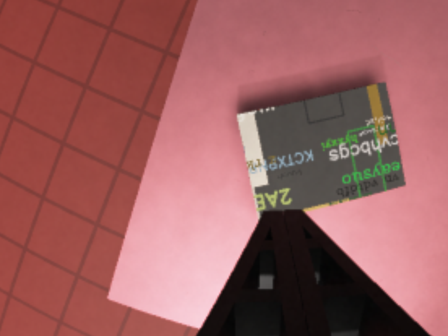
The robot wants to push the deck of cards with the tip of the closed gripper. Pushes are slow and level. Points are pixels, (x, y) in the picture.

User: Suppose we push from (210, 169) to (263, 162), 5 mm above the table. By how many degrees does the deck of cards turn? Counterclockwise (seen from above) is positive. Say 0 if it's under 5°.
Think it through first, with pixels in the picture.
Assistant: In the picture, it goes mostly right.
The center of mass is at (321, 151).
The push's line passes through the center of mass.
Pushing right, through the center of mass, slides it with almost no turn.
Answer: 0
